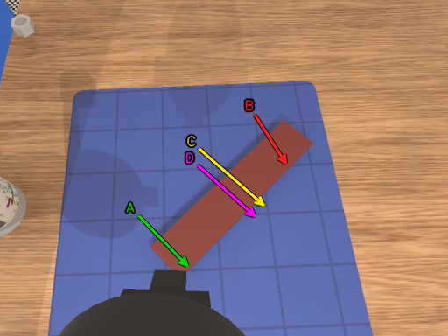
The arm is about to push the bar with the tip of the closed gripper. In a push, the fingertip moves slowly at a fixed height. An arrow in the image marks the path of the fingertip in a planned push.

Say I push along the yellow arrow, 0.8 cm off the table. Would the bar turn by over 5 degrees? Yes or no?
Yes
